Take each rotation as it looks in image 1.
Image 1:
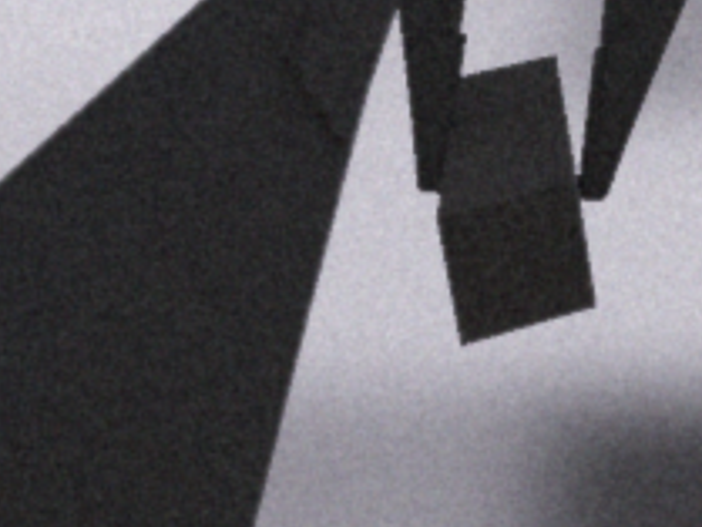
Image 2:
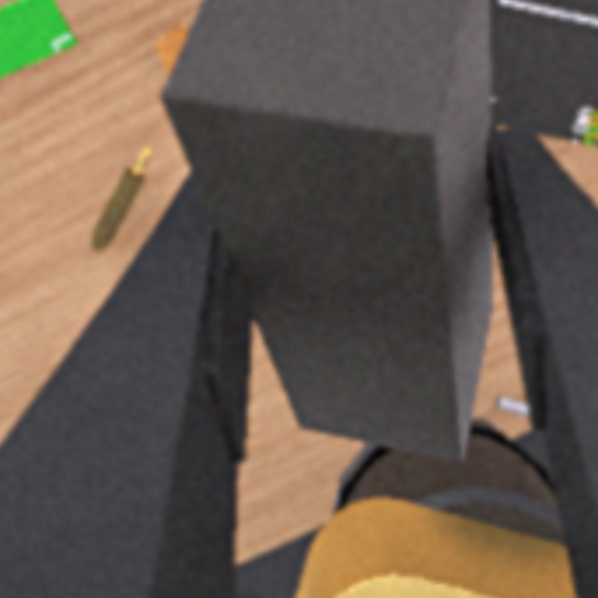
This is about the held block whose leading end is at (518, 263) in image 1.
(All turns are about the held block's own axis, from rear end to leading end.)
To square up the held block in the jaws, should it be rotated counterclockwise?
no

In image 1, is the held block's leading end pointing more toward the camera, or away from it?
toward
